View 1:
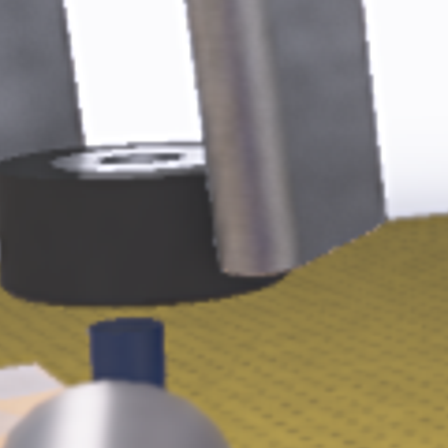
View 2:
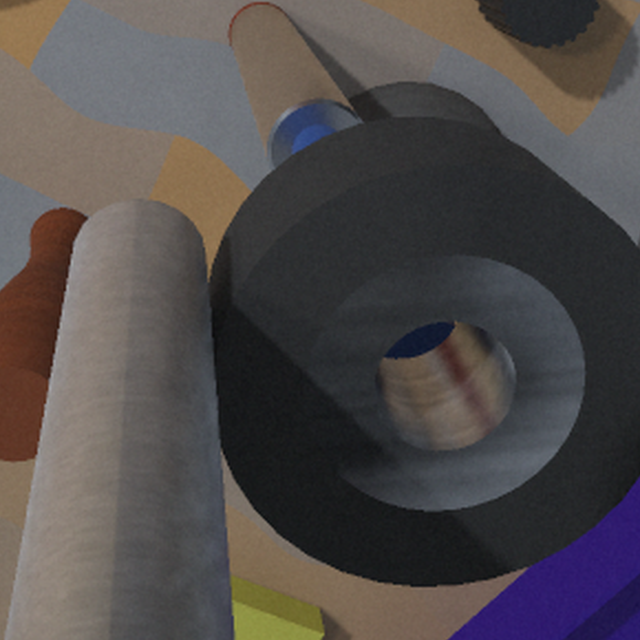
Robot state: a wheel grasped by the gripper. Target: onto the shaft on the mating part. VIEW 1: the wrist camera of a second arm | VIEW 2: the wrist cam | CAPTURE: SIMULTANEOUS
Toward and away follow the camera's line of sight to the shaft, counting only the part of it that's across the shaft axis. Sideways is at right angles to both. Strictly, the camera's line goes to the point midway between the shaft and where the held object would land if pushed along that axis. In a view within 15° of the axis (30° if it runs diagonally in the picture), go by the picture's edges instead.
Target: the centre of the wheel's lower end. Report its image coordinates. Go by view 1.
(147, 279)

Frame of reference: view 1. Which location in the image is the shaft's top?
(125, 325)

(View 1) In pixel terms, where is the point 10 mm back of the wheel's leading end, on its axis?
(142, 188)

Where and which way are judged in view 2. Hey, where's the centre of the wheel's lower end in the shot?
(402, 304)

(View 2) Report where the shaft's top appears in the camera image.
(424, 360)

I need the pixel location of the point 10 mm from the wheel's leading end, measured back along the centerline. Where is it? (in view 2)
(432, 364)

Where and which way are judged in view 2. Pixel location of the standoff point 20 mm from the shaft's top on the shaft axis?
(496, 504)

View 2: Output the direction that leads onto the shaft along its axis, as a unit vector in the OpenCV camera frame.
[-0.02, -0.24, 0.97]

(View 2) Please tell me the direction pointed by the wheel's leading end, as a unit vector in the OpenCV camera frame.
[-0.02, -0.24, 0.97]

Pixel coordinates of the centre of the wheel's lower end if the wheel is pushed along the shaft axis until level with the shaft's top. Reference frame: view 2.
(393, 287)

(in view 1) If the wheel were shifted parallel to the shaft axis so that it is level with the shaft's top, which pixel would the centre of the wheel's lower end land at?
(149, 310)

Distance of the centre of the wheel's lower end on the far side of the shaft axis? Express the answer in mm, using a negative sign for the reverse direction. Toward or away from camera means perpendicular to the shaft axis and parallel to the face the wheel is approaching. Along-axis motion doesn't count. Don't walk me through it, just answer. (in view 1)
7

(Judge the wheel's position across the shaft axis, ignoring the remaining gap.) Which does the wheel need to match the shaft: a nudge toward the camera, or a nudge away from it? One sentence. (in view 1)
It needs a nudge toward the camera.

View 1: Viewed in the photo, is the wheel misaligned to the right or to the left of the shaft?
Right

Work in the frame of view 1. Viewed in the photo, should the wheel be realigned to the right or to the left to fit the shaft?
Left
